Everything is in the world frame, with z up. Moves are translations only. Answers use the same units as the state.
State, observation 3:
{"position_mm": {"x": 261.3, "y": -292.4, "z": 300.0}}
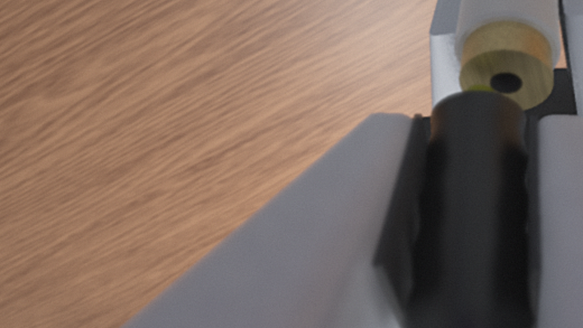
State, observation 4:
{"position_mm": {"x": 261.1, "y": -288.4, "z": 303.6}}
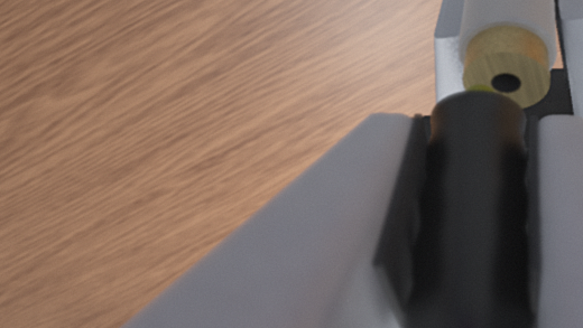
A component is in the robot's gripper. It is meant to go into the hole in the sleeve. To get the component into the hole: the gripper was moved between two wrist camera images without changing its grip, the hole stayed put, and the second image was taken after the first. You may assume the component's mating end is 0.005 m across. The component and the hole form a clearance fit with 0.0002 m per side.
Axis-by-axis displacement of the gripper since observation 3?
{"x": -0.2, "y": 4.0, "z": 3.6}
